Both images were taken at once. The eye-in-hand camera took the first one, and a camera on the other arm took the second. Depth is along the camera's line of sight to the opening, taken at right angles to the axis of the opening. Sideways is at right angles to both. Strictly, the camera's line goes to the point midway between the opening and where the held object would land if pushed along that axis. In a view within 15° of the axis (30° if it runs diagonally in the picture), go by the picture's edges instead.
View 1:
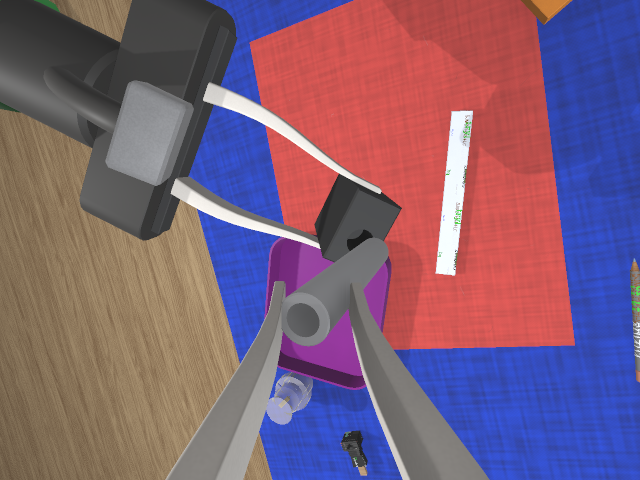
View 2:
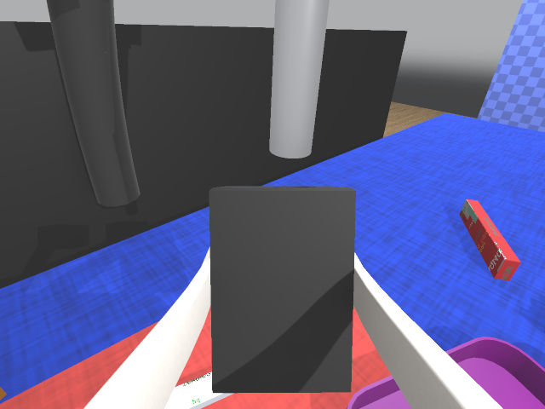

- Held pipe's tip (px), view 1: (374, 251)
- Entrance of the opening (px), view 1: (360, 242)
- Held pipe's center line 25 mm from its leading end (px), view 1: (362, 262)
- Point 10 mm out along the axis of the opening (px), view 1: (364, 249)
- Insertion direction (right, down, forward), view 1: [-0.09, -0.34, 0.94]
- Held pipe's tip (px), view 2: (290, 150)
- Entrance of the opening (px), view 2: (294, 186)
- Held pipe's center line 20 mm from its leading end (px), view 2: (295, 89)
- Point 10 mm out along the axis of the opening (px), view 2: (294, 157)
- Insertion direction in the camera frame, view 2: [0.00, 1.00, 0.08]
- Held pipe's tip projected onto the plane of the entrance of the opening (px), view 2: (289, 186)
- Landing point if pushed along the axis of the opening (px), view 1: (368, 243)
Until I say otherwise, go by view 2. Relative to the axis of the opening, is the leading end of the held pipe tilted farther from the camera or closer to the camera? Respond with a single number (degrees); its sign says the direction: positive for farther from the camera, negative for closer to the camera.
+27
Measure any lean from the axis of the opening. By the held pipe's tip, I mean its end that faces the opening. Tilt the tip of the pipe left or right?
Right
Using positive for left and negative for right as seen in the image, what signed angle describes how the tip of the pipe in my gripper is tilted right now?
4°
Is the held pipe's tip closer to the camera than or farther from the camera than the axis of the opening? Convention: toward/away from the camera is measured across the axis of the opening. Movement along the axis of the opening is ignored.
Farther
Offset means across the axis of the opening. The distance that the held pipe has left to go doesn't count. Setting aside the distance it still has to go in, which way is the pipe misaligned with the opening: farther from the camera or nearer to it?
Farther
